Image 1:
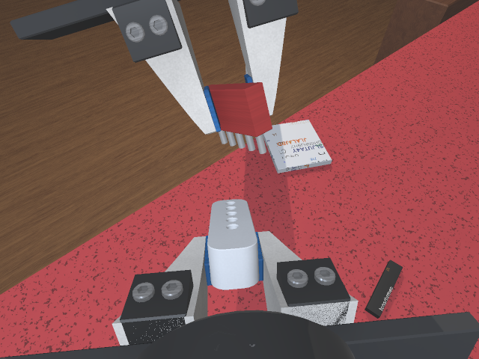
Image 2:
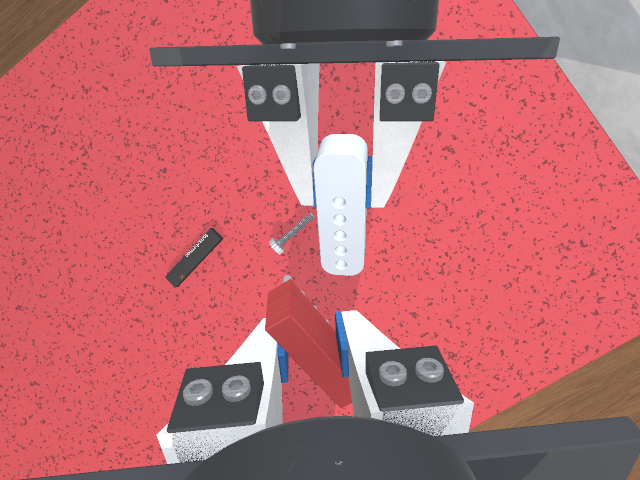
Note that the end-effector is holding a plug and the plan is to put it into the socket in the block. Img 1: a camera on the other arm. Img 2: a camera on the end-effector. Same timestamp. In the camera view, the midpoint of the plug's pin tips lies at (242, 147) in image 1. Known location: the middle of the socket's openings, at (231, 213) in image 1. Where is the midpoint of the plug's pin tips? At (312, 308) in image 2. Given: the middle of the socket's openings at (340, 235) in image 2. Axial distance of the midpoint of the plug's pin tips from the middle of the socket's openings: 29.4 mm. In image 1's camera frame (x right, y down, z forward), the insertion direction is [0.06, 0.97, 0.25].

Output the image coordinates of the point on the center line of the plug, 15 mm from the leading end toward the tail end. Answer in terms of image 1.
(233, 117)

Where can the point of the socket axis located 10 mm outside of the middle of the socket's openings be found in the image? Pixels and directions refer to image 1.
(229, 193)

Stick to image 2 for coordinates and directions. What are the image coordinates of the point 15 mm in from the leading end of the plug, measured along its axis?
(315, 335)

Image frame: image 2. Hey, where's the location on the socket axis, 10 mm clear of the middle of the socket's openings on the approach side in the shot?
(337, 252)

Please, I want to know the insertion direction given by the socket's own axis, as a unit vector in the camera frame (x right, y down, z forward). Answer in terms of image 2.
[0.13, -0.65, 0.75]

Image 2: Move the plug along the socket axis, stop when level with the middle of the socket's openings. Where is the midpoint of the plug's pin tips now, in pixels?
(323, 256)

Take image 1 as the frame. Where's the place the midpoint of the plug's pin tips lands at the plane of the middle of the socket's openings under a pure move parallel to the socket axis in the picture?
(245, 204)

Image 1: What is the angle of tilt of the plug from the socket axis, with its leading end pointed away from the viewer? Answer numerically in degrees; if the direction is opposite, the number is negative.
13

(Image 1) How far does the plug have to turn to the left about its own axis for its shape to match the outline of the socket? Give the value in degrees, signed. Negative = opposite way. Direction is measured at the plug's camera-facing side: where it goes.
31

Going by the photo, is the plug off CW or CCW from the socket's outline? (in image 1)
It's off 31° CCW.

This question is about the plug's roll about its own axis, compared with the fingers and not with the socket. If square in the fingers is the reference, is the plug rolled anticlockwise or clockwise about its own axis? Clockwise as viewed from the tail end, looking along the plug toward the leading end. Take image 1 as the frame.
Anticlockwise

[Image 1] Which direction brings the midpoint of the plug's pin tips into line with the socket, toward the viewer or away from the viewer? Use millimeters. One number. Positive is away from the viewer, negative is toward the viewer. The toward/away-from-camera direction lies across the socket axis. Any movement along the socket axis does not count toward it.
-11.7

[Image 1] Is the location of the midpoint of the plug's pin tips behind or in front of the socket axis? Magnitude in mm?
Behind, 11.7 mm

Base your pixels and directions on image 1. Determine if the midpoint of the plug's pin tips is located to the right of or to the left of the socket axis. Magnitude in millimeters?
Right, 7.3 mm
